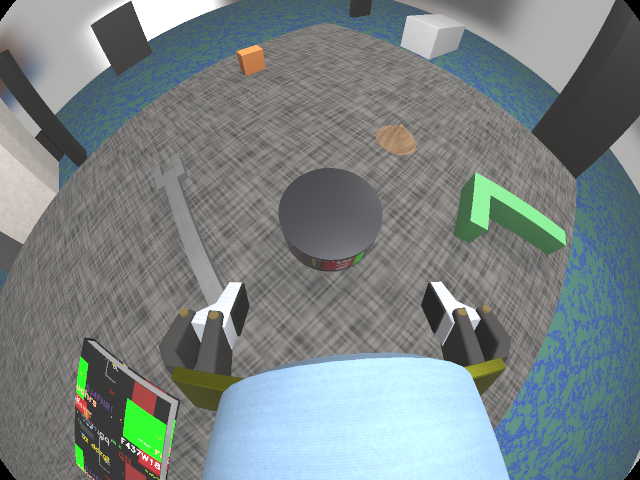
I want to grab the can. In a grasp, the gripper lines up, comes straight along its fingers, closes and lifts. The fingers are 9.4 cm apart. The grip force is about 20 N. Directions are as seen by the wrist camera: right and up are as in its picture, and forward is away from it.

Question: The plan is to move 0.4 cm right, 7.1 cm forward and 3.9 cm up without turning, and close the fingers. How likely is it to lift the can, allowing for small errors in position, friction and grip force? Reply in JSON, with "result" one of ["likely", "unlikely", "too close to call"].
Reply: {"result": "too close to call"}

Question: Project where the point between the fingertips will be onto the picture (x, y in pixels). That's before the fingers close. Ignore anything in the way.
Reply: (337, 227)

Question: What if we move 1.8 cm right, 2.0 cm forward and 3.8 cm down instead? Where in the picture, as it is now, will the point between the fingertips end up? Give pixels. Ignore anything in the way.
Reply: (363, 346)

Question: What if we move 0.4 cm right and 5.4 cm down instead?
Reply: (343, 386)

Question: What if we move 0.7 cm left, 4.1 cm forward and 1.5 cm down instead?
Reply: (323, 305)

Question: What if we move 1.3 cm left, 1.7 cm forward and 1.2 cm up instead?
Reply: (312, 269)
